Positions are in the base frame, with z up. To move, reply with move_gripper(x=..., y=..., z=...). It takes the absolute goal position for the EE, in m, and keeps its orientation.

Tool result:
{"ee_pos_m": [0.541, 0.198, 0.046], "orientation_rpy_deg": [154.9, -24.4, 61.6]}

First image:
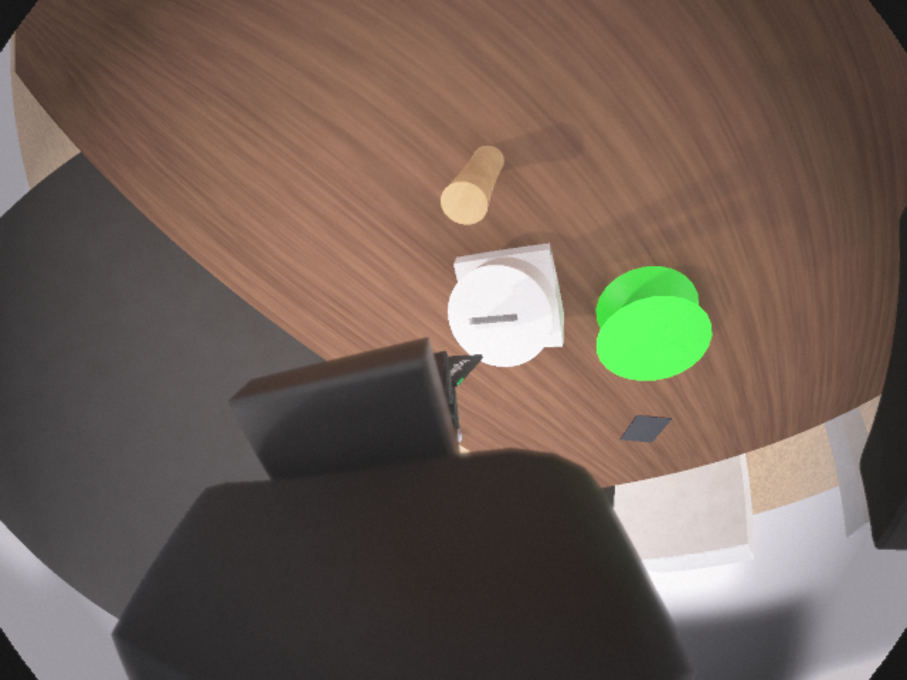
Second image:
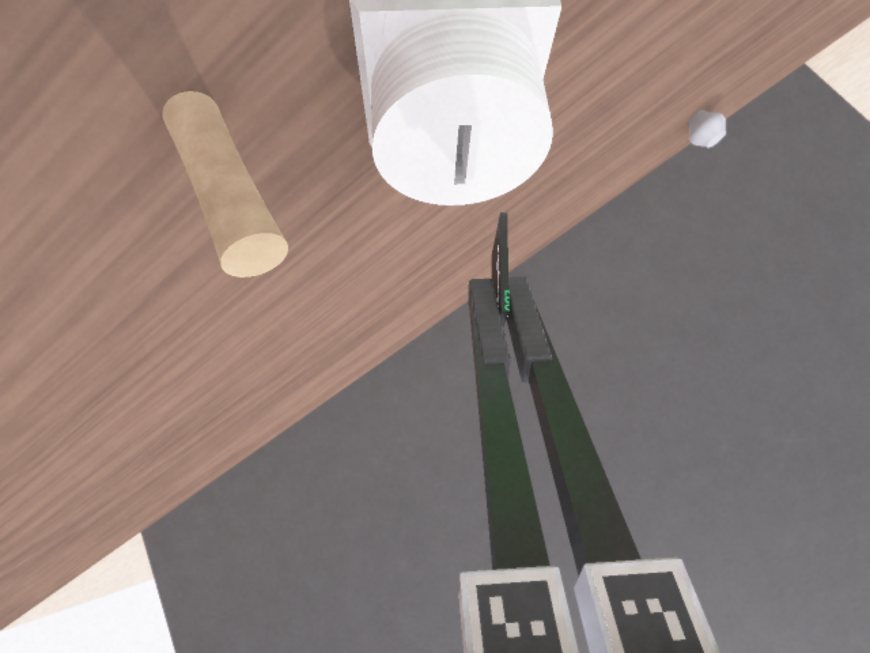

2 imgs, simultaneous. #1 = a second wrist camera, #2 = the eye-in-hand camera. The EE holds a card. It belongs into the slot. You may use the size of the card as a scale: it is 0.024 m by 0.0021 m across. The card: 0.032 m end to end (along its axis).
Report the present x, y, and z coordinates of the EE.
[0.541, 0.198, 0.046]

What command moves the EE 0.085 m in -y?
move_gripper(x=0.541, y=0.113, z=0.046)
